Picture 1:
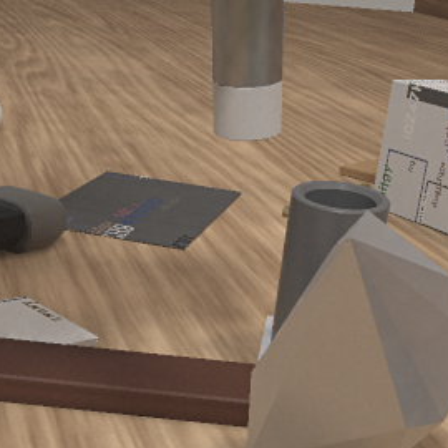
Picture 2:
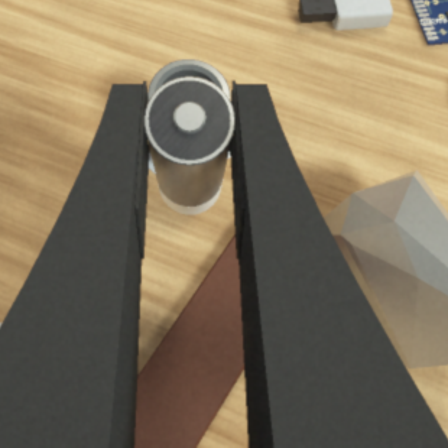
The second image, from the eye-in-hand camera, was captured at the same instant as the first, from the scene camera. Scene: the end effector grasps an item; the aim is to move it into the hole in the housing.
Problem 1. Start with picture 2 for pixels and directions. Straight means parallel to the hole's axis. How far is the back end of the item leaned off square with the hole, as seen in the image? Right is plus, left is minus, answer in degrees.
-2°
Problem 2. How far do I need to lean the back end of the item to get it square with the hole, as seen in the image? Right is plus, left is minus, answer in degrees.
2°
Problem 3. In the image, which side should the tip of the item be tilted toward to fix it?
Left
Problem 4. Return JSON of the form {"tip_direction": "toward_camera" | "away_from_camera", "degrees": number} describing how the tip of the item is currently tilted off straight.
{"tip_direction": "away_from_camera", "degrees": 6}
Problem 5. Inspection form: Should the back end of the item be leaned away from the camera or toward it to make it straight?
The back end should be leaned 6° away from the camera.
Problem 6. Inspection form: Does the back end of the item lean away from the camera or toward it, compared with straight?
The back end leans 6° toward the camera.
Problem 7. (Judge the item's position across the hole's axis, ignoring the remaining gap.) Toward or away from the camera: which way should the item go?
Away from the camera
